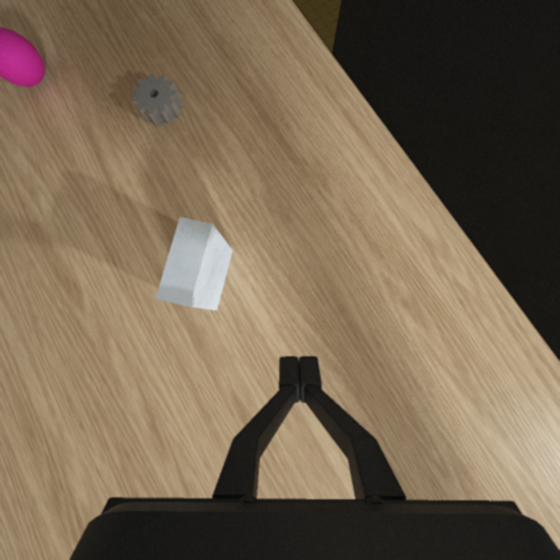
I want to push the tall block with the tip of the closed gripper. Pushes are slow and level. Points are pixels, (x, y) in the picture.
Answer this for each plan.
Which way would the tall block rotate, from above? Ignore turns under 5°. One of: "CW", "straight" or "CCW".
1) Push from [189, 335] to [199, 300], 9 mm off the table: straight
